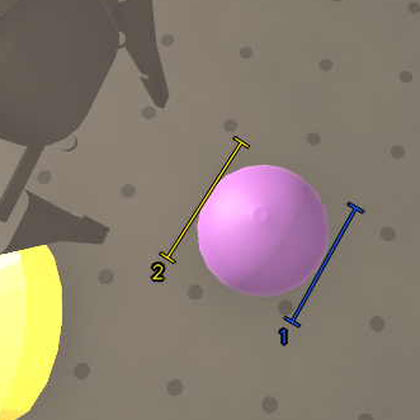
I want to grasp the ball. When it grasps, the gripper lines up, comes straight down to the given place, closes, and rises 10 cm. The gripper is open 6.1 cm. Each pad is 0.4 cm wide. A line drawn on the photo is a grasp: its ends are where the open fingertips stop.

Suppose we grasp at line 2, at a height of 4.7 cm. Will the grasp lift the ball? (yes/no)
no
